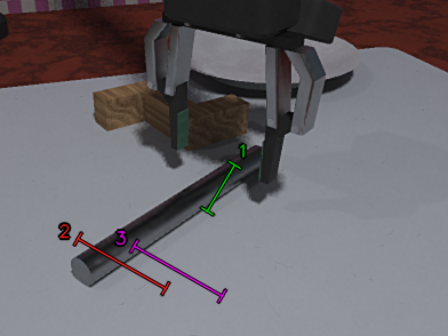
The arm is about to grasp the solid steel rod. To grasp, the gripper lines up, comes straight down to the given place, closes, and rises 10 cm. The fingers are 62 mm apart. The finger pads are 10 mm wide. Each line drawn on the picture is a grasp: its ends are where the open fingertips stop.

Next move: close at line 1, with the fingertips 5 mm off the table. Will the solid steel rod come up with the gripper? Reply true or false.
false
